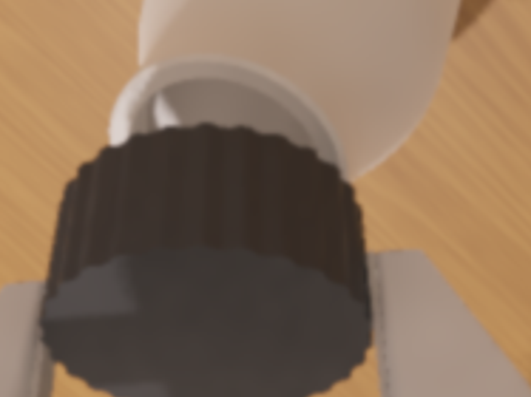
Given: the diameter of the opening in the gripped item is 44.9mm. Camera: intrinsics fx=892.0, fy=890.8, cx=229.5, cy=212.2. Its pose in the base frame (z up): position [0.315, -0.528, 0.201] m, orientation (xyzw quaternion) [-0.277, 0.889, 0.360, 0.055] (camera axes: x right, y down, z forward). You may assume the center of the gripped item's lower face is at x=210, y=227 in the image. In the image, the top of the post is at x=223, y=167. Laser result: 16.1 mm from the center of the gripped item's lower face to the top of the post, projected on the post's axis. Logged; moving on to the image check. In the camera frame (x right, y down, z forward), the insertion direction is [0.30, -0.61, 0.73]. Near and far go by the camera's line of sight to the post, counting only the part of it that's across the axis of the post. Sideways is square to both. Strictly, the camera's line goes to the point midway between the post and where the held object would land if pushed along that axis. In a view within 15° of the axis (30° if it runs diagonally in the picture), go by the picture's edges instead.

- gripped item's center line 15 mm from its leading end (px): x=208, y=305
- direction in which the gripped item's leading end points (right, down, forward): [0.02, -0.79, 0.61]
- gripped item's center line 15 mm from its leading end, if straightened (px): x=179, y=289
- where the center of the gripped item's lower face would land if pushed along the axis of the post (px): x=239, y=170
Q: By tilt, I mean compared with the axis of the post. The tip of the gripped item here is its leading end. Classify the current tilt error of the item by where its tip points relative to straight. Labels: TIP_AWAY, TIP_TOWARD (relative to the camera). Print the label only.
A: TIP_TOWARD
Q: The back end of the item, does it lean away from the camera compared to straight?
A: Yes
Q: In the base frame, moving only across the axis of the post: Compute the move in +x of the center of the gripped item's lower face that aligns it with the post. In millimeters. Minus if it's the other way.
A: 2.5
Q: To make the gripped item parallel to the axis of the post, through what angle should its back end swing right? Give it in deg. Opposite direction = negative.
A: -19
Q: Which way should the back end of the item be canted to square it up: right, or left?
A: It should be canted left.
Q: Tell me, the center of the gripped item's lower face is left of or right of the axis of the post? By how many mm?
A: 2.6 mm right
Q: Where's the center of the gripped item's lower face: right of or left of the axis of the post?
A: right
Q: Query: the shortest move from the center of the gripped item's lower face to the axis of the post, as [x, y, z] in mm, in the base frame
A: [2.5, 1.4, 0.0]
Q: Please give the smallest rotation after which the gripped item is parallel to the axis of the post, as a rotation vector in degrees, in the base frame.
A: [3, 20, 0]
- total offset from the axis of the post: 2.9 mm
